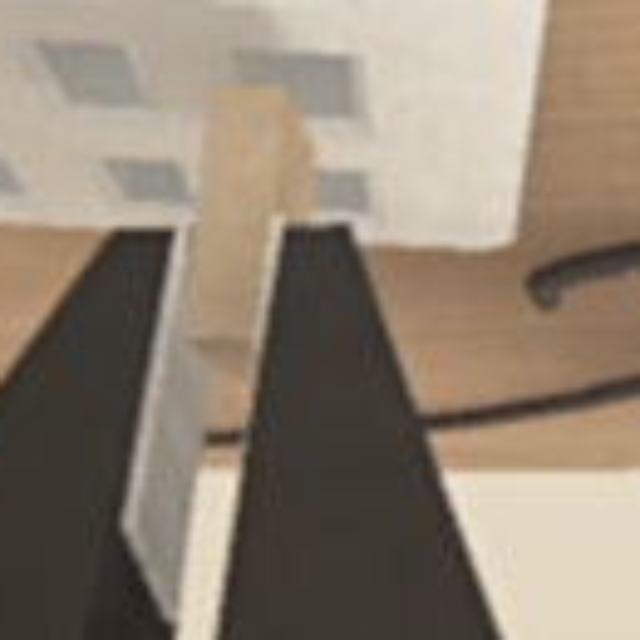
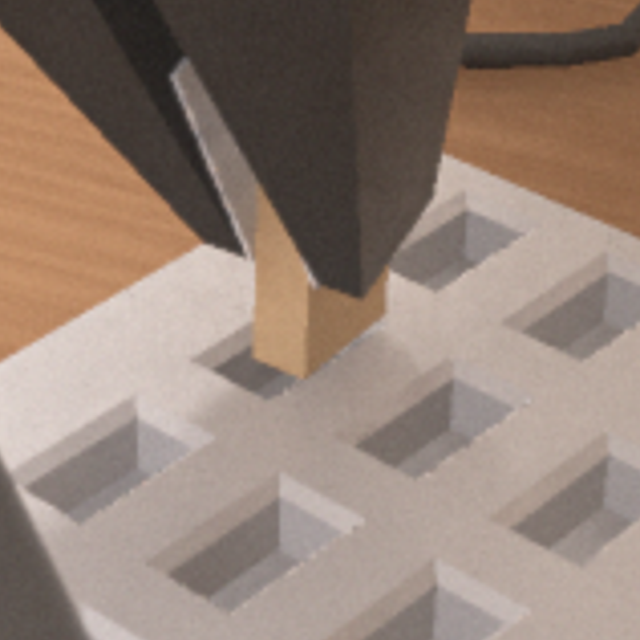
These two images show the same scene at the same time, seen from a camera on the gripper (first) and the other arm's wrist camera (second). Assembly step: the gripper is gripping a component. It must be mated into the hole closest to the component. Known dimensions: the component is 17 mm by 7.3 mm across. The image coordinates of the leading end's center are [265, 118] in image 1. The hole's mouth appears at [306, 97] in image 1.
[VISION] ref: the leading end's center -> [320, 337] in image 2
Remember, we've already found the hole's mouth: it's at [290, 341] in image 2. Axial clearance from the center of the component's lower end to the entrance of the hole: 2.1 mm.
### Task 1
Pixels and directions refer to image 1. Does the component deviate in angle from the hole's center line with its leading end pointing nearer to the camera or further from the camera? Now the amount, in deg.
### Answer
0.0 deg
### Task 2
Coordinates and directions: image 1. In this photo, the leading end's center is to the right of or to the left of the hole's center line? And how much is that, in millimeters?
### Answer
Left, 3.7 mm
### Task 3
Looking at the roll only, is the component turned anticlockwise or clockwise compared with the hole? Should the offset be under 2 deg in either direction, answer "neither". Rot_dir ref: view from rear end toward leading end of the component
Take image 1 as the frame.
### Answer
Anticlockwise
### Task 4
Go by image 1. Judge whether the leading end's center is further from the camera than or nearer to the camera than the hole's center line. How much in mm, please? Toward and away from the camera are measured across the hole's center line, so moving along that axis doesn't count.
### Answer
Further, 1.2 mm
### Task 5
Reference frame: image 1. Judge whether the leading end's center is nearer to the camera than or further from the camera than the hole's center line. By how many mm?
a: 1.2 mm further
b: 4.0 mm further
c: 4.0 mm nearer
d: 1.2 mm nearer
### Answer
a
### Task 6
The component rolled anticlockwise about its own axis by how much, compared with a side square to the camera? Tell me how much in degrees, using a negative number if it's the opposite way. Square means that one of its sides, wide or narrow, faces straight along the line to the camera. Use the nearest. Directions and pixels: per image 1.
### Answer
13.8
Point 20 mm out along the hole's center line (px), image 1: [288, 296]
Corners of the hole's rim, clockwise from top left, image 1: [249, 56], [346, 61], [357, 134], [270, 130]
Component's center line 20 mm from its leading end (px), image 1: [247, 317]
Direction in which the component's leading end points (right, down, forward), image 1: [0.03, -0.93, 0.36]
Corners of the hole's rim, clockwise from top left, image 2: [209, 359], [311, 295], [370, 324], [267, 390]
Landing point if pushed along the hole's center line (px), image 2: [319, 352]
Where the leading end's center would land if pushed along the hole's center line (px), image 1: [267, 98]
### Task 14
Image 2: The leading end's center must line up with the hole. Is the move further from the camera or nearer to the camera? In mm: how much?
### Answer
Further, 1.9 mm
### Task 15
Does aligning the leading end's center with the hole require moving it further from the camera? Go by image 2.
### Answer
Yes
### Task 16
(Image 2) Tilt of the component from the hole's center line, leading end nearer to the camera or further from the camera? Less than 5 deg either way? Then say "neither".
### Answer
neither
